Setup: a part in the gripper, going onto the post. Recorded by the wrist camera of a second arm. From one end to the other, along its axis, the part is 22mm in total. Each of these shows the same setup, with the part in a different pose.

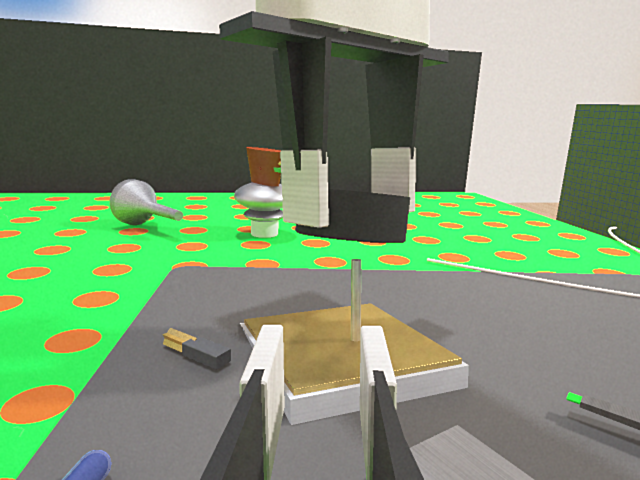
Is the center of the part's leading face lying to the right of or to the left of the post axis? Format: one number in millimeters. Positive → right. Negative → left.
-3
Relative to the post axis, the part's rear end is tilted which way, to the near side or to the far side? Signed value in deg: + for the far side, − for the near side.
5.6
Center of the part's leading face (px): (349, 237)

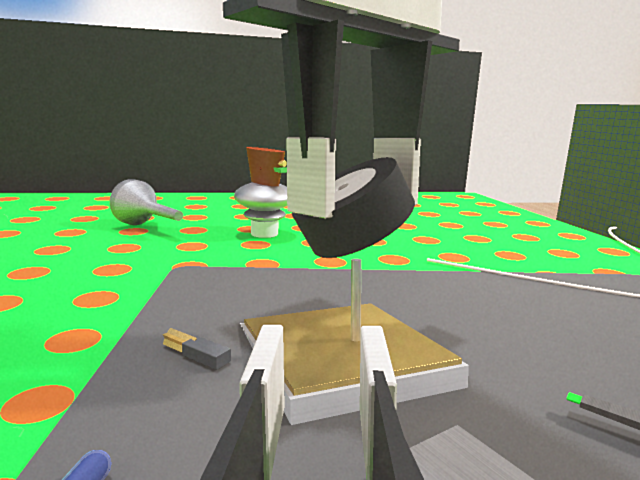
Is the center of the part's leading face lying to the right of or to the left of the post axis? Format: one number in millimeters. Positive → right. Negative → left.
3
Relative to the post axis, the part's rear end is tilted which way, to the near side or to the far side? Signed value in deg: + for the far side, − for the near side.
-15.1
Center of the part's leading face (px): (363, 225)

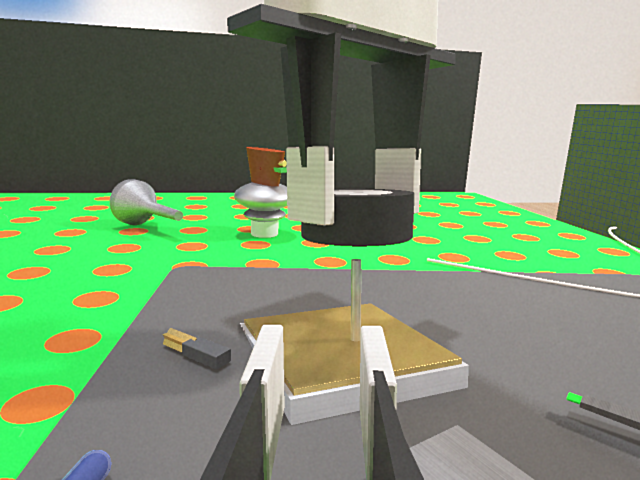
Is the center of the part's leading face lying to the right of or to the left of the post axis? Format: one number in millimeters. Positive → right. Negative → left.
0
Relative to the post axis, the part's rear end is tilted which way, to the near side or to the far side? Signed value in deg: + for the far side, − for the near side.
0.0
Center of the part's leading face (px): (356, 237)

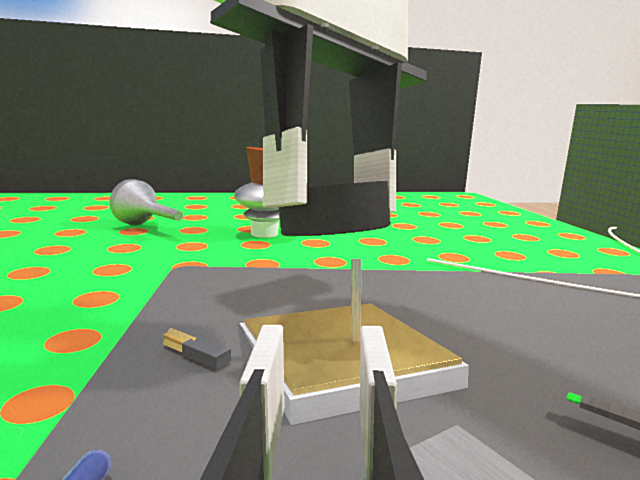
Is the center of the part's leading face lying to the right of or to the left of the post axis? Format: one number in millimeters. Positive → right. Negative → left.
-10
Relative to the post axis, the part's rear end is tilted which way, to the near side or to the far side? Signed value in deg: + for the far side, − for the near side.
4.0
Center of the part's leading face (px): (335, 230)

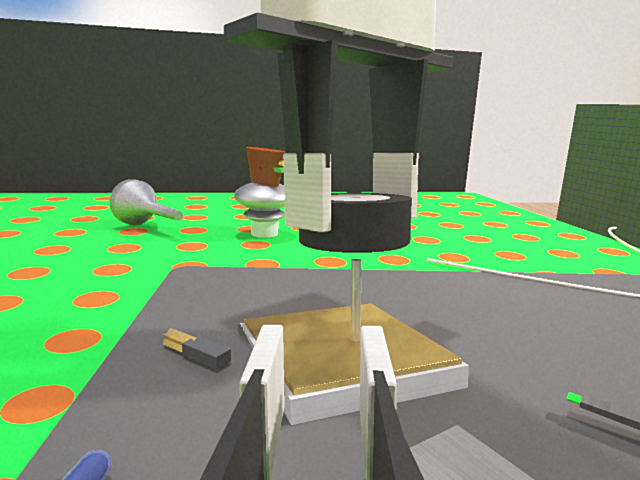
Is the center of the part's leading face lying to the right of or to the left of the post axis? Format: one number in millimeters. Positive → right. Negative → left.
-1
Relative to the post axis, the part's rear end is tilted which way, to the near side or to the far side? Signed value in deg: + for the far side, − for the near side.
-0.7
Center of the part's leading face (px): (354, 241)

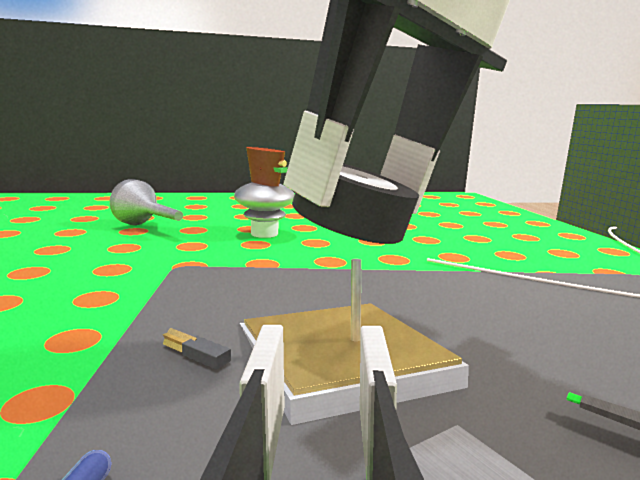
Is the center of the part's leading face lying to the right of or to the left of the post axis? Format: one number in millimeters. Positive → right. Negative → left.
-4
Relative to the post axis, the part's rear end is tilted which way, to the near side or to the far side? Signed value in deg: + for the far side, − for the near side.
-6.5
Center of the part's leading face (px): (347, 221)

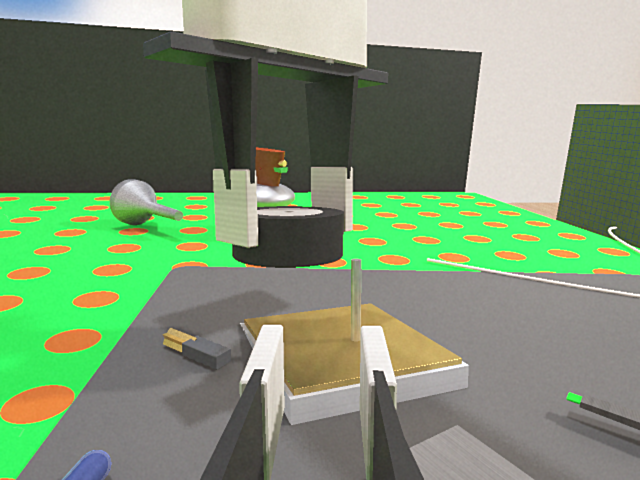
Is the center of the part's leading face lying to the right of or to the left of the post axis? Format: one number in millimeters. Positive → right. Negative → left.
-33
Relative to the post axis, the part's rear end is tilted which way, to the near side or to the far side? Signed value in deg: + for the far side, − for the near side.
-0.1
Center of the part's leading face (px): (288, 255)

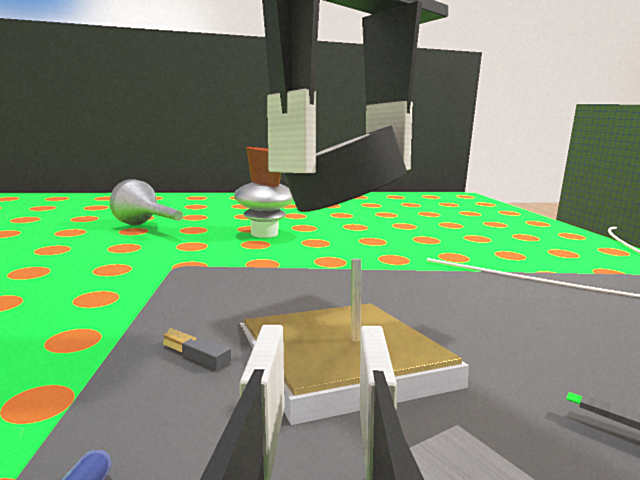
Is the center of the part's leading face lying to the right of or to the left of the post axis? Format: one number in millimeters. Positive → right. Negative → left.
-3
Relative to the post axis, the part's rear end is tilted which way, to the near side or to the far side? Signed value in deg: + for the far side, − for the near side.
-4.3
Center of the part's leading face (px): (351, 191)
